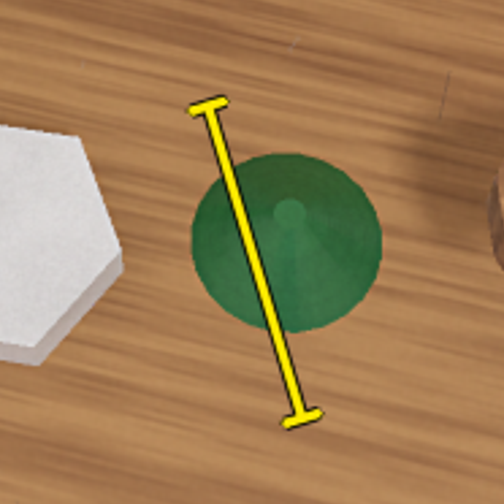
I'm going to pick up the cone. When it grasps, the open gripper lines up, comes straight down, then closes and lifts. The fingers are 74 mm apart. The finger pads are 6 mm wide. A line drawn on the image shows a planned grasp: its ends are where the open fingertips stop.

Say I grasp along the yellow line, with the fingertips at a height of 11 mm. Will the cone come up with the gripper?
No.
